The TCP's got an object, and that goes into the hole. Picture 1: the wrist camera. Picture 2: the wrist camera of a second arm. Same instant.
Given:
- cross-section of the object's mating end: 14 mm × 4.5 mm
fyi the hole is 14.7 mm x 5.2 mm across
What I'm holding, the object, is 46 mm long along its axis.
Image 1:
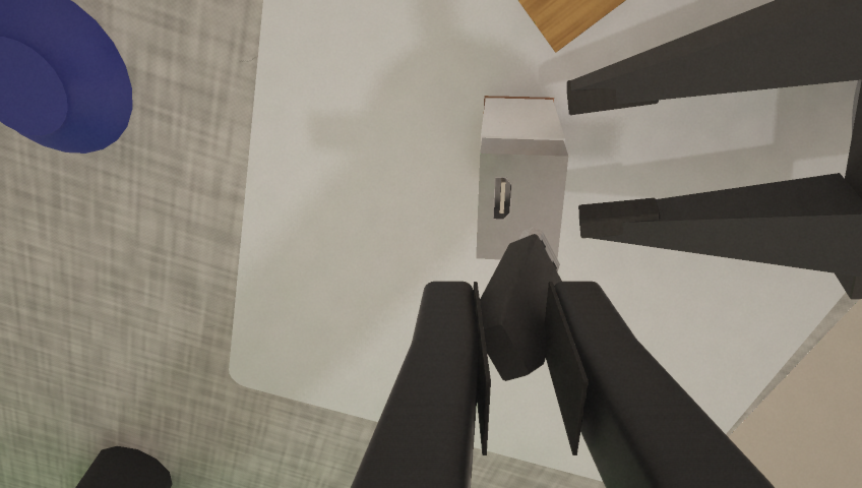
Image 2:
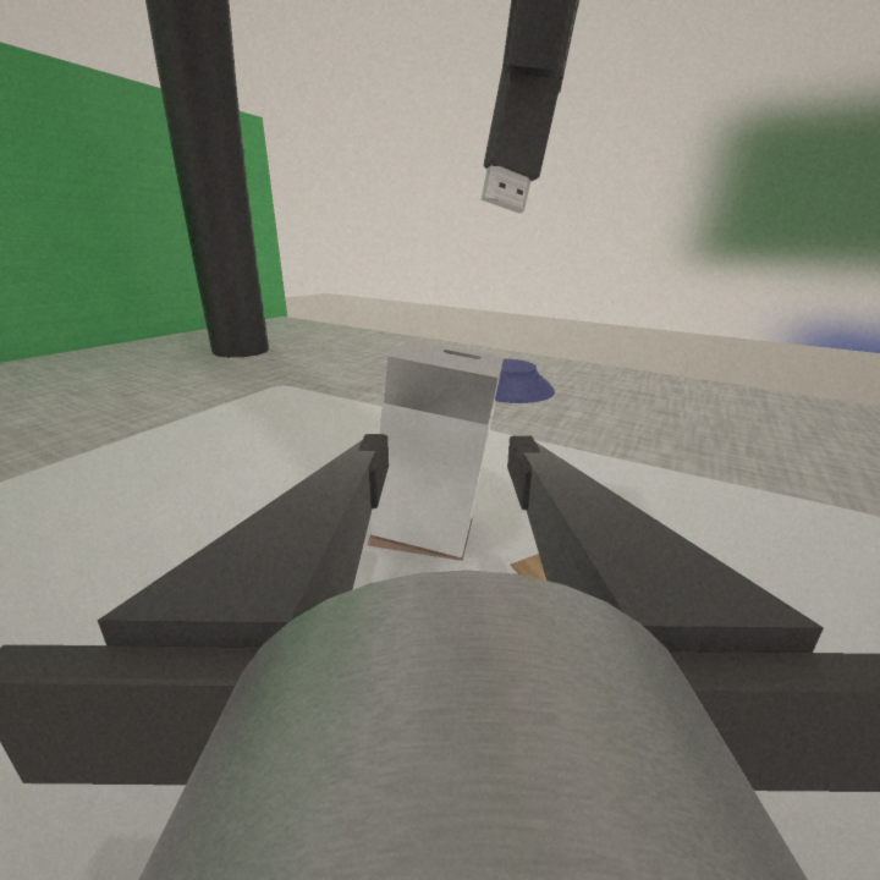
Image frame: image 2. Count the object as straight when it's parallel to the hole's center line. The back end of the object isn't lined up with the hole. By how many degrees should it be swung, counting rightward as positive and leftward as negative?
-2°
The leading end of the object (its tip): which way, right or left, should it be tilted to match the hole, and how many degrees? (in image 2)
Right, 2°
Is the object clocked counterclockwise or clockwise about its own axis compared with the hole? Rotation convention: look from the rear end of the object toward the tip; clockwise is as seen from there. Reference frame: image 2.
counterclockwise
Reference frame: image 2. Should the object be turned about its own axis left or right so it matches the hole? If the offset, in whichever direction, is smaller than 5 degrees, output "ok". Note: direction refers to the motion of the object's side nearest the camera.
left
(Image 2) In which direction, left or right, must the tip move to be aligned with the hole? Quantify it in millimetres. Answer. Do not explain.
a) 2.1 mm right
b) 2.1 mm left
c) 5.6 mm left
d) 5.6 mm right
c
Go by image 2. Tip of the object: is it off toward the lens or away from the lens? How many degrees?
Toward the lens, 13°
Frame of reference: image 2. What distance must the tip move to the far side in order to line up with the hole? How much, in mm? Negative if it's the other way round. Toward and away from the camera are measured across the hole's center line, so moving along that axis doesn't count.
10.8
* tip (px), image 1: (543, 250)
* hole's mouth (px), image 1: (502, 198)
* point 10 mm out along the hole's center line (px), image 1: (502, 210)
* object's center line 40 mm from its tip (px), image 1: (509, 335)
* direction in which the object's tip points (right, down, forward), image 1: [0.33, -0.41, 0.85]
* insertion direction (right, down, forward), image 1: [0.11, -0.44, 0.89]
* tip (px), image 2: (504, 205)
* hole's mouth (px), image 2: (462, 354)
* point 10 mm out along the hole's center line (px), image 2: (466, 328)
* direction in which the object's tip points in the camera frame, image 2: [-0.19, 0.95, 0.24]
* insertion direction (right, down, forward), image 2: [-0.14, 0.88, 0.45]
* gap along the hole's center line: 50.3 mm
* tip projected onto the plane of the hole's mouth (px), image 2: (475, 364)
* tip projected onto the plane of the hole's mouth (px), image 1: (534, 181)
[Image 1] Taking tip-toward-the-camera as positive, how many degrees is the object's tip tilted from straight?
-2 degrees
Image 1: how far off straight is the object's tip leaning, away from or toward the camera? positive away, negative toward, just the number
+2°
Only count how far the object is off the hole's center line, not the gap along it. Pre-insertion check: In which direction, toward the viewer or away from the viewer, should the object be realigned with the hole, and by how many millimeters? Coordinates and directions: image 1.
Away from the viewer, 5.4 mm
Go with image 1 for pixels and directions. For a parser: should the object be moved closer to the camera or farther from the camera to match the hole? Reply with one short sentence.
It should be moved farther from the camera.
